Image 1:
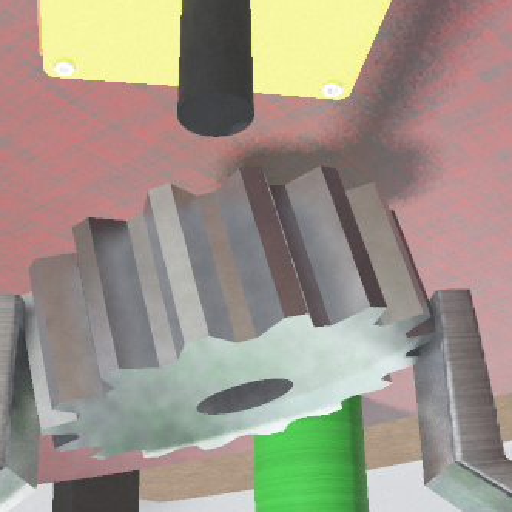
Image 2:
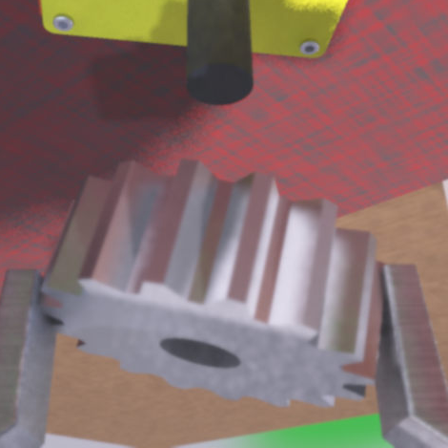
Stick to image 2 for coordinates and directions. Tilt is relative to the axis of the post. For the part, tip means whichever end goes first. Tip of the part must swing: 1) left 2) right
1
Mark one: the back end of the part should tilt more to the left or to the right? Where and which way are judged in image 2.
right
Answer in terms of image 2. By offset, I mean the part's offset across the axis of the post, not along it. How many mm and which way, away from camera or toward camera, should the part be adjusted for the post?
5.7 mm toward the camera.
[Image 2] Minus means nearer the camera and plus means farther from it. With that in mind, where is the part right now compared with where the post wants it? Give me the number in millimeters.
+5.7 mm
